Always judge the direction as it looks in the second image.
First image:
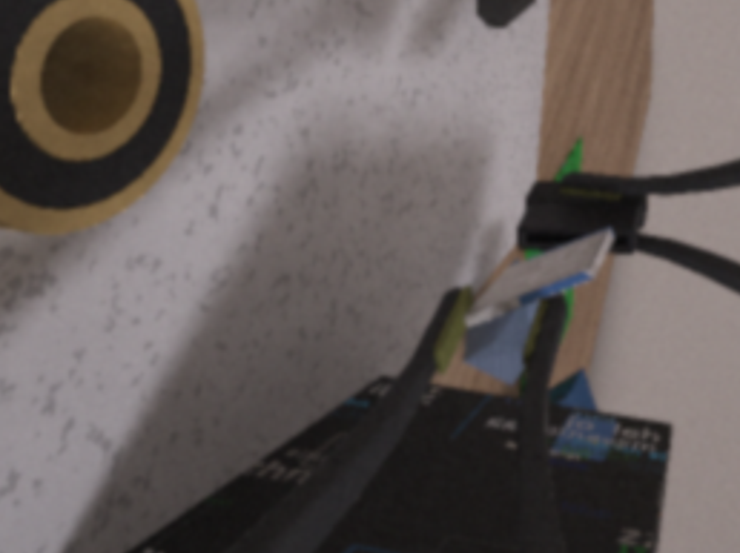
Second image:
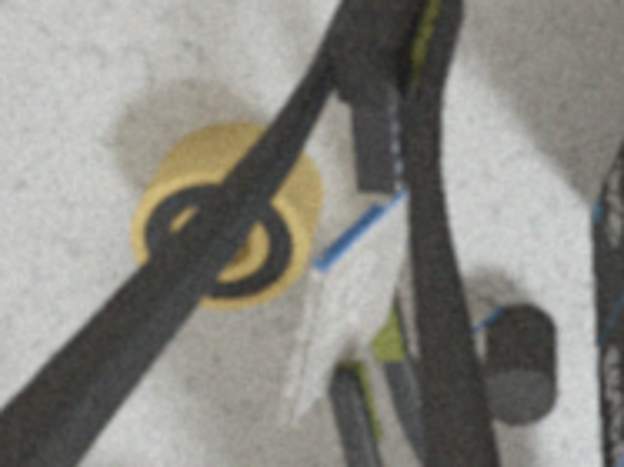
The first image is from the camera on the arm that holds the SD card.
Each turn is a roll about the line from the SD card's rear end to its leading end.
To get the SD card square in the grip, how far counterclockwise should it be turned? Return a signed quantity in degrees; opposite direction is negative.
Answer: 23
